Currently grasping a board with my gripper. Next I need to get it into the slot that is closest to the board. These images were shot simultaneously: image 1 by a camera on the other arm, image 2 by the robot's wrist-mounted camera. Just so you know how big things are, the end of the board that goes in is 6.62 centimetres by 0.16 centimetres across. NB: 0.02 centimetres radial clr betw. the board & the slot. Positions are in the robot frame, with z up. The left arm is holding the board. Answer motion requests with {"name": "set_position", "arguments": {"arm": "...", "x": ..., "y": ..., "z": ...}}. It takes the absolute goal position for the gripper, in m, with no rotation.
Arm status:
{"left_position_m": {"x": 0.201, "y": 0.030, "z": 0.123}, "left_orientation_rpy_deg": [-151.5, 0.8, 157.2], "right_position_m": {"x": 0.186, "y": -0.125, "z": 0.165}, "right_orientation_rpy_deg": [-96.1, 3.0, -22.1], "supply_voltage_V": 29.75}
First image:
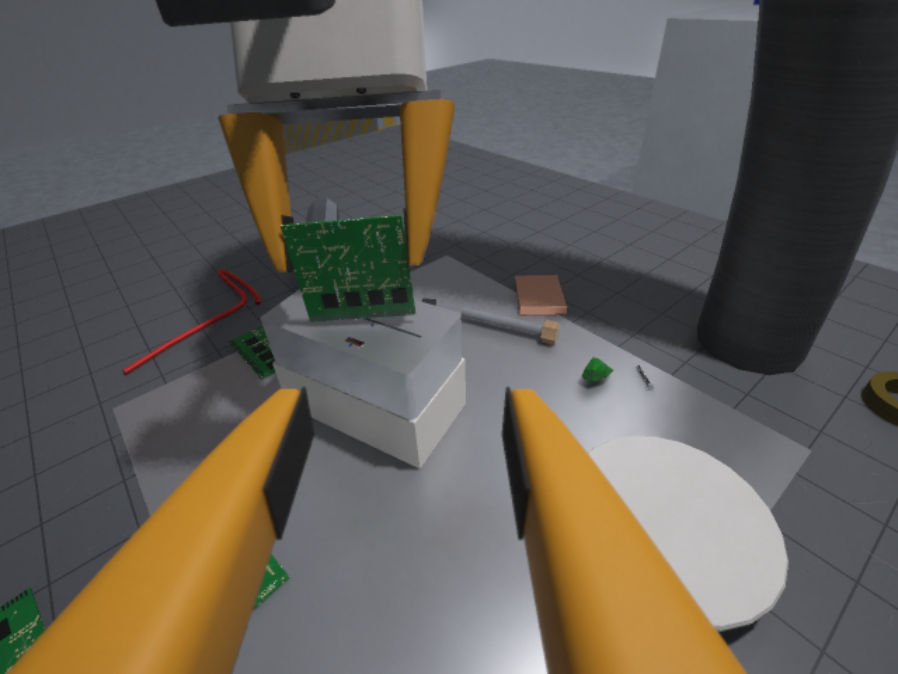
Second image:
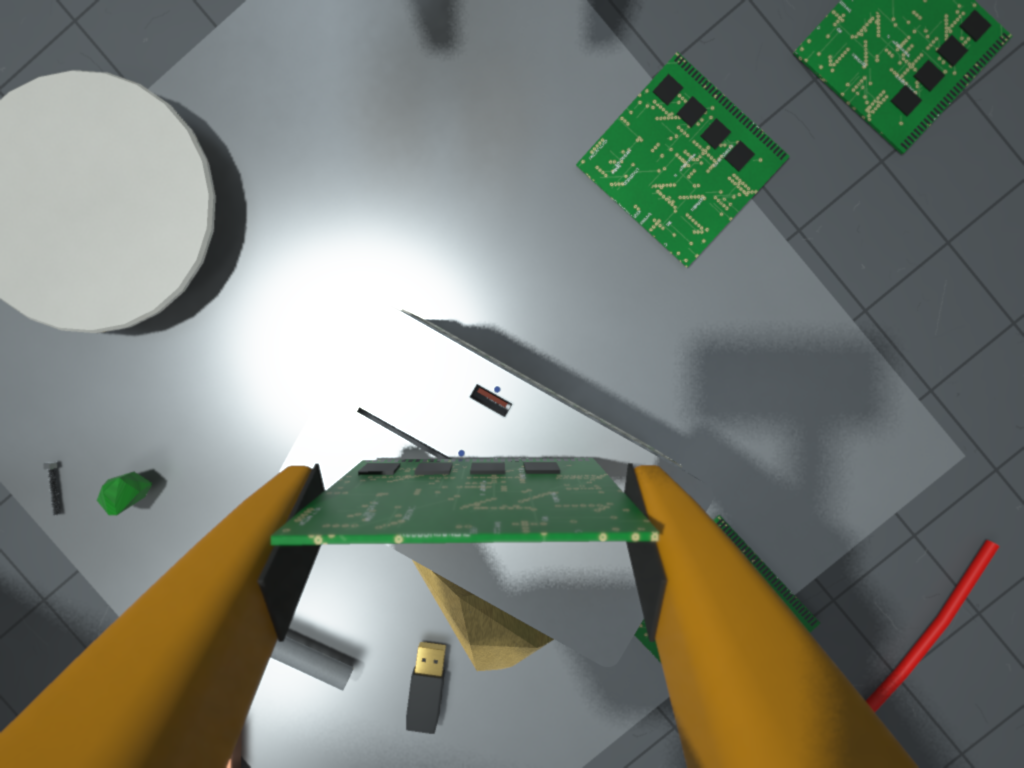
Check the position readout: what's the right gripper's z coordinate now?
0.165 m
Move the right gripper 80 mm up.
{"name": "set_position", "arguments": {"arm": "right", "x": 0.186, "y": -0.125, "z": 0.245}}
